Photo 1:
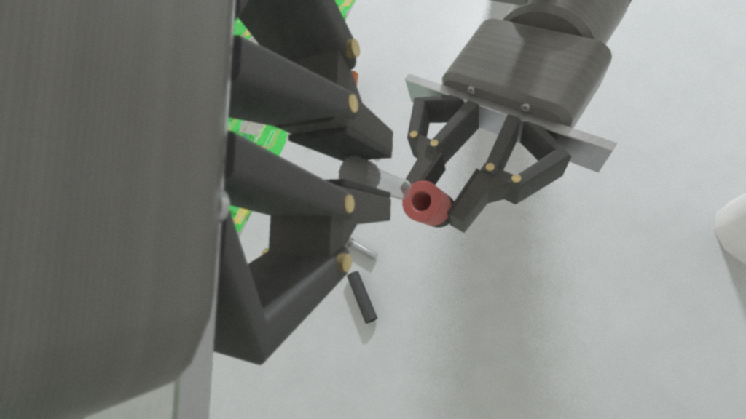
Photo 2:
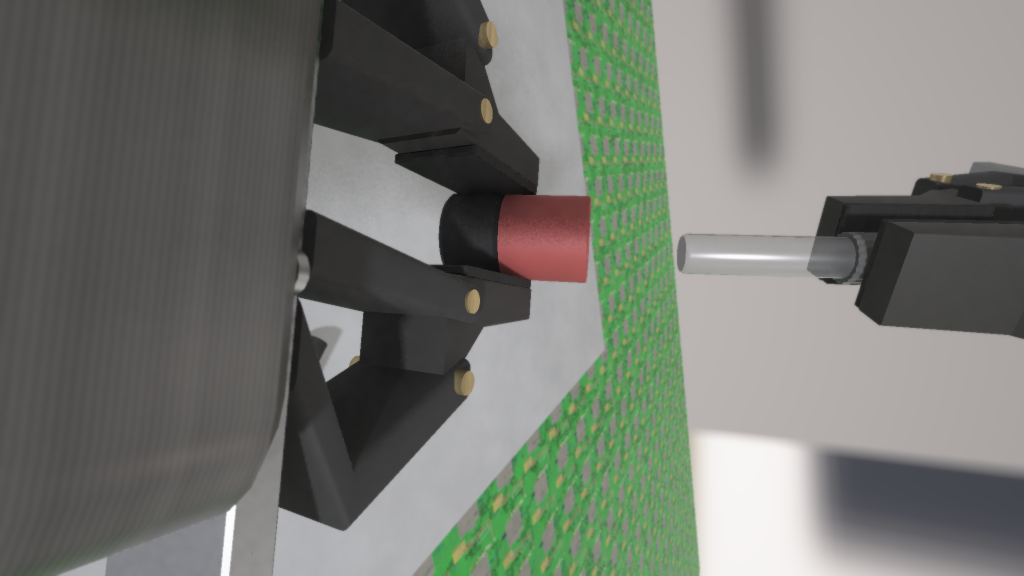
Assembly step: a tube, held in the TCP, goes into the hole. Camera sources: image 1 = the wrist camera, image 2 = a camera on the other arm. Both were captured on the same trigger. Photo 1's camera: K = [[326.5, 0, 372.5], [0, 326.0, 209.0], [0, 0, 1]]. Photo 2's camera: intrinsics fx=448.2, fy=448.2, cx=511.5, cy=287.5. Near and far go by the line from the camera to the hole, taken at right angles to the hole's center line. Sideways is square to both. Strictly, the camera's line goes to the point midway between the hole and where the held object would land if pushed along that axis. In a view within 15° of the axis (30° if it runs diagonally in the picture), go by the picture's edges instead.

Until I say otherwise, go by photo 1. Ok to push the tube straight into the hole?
Not yet. Swing the tube's tail end 4° up in the image, pivoting on its tip. Move the tube 1 mm down in the image and 3 mm closer to the camera. Then guide it straight in.
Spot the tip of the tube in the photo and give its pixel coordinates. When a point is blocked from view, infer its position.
(402, 189)
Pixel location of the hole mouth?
(421, 201)
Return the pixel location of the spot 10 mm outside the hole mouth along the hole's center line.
(415, 197)
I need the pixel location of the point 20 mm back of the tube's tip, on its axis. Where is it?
(384, 183)
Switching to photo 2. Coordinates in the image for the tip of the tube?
(681, 253)
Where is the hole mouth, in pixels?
(589, 240)
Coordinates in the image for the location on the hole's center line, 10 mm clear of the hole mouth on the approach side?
(629, 241)
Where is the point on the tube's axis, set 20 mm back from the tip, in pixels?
(768, 255)
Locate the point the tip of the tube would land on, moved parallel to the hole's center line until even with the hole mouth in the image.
(588, 250)
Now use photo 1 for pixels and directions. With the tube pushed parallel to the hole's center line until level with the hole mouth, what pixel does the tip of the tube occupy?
(417, 197)
